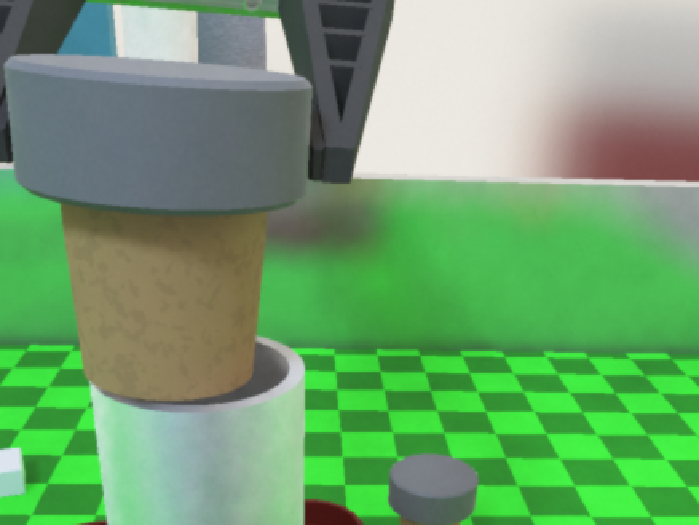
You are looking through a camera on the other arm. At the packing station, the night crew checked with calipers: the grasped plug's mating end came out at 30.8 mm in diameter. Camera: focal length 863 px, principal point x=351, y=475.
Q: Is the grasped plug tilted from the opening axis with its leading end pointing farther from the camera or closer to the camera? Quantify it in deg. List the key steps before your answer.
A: Leading end at x=169, y=368
30 mm back along its center line: x=165, y=182
If it were straight, that would be at x=155, y=183
The difference has a component of 1.0 px farther from the camera
At about 1.32 px/mm, that's 1.0 / 1.32 = 0.8 mm
Its upper end leans asin(0.8 / 30) = 2° that way, so its leading end points closer to the camera
Answer: Closer, 2°

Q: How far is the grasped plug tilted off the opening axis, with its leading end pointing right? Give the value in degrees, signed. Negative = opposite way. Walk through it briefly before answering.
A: Leading end at x=169, y=368
30 mm back along its center line: x=165, y=182
If it were straight, that would be at x=155, y=183
The difference has a component of 9.9 px right
At about 6.73 px/mm, that's 9.9 / 6.73 = 1.5 mm
Its upper end leans asin(1.5 / 30) = 3° that way, so its leading end points left
Answer: -3

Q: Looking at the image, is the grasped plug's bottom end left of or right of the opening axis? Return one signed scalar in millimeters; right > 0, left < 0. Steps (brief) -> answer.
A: Leading end at x=169, y=368, opening at x=198, y=367
Gap along the axis ≈ 0.9 mm
Pushed straight in, it lands at x=170, y=373
Its miss has a component of 29.0 px left
Scale that way ≈ 5.97 px/mm
Offset = 29.0 / 5.97 = 4.9 mm
Answer: -4.9
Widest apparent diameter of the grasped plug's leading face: 168 px
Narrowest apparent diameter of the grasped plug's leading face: 59 px
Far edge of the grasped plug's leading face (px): x=168, y=341
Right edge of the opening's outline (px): x=288, y=363
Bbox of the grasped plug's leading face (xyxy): [83, 341, 251, 400]
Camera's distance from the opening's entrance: 15.2 cm
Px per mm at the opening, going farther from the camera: 2.2
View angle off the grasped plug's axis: 69°
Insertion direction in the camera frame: [-0.03, 0.87, 0.49]
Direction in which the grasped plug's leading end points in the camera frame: [-0.08, 0.88, 0.46]
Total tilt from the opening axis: 3°
